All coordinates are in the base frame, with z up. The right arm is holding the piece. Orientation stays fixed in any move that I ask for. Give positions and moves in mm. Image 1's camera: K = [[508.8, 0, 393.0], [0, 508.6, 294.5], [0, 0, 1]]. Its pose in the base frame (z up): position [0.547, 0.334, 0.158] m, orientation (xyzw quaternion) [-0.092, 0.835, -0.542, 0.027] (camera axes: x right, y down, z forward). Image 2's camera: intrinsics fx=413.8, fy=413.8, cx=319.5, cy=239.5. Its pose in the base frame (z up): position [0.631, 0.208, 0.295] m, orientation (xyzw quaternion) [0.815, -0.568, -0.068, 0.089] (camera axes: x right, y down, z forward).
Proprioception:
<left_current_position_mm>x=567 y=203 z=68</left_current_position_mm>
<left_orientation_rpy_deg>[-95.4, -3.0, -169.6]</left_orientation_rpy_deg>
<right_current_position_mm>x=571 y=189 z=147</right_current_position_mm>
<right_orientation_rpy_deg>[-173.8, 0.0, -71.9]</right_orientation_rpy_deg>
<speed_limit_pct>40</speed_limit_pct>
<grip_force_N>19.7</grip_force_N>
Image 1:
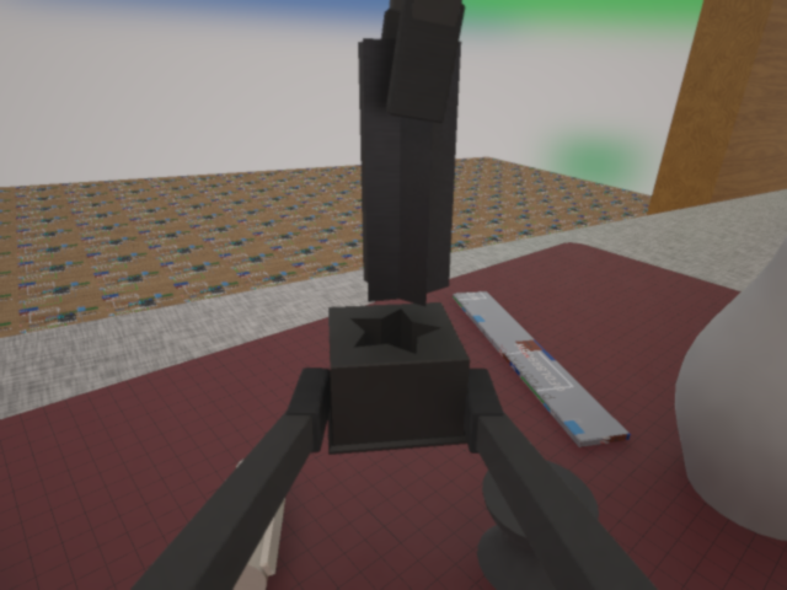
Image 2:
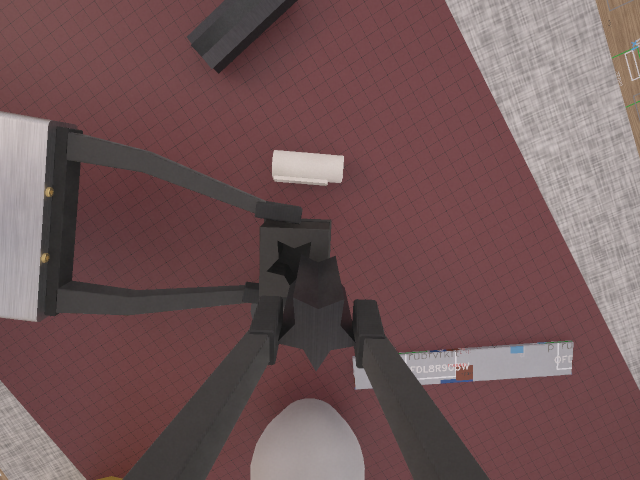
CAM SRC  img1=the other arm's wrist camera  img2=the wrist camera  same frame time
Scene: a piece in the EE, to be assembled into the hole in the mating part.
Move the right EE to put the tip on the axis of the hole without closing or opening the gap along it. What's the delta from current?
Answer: x=1 y=14 z=0
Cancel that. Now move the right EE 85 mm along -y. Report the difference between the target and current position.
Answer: x=0 y=-85 z=0
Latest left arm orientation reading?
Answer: [-95.4, -3.0, -169.6]
